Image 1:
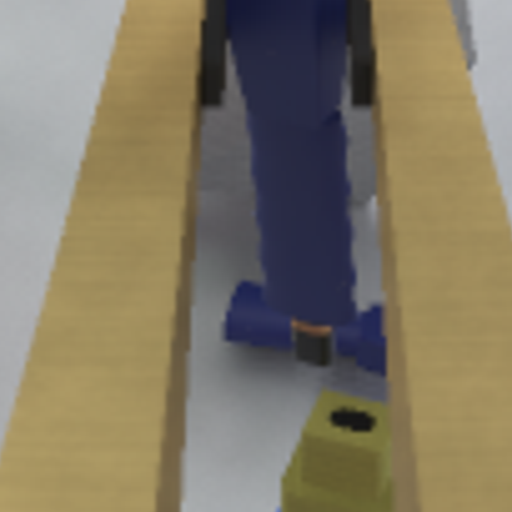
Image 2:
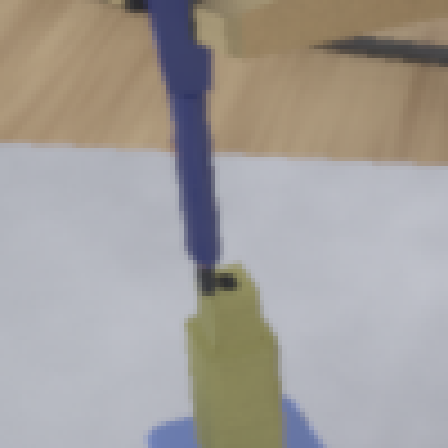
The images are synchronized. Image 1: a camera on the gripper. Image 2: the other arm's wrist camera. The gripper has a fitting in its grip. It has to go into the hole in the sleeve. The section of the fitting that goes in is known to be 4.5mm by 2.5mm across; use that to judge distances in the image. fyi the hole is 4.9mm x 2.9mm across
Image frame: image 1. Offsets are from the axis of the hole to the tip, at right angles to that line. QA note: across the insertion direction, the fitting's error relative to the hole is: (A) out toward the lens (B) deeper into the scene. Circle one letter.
B
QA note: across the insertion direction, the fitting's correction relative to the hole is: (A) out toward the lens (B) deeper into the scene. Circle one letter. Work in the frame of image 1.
A
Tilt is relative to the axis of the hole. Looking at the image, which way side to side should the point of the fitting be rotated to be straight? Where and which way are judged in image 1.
Left
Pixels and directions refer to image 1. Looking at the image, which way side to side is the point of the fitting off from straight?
Right
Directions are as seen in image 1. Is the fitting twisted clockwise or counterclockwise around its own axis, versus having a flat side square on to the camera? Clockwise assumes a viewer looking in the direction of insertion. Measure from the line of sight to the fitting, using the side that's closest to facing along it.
Clockwise
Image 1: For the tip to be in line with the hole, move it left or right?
Right
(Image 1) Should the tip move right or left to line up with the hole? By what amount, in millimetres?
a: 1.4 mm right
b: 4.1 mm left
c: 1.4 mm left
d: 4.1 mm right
d
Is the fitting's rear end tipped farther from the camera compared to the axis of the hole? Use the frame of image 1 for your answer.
Yes
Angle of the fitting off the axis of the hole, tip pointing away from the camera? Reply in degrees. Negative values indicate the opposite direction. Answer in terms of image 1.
-4
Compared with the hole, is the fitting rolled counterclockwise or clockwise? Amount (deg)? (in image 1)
Hard to tell from this view: probably between 32 degrees clockwise and 3 degrees counterclockwise. A closer look or another angle would help.
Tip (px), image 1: (314, 357)
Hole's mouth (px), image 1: (352, 420)
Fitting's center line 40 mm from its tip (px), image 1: (287, 22)
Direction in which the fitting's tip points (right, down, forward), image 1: [0.07, 0.91, 0.40]
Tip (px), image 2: (207, 286)
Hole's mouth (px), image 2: (226, 282)
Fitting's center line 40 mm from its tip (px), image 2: (178, 10)
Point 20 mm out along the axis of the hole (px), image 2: (216, 148)
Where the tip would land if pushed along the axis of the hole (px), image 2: (208, 309)
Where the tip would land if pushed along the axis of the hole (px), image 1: (313, 379)
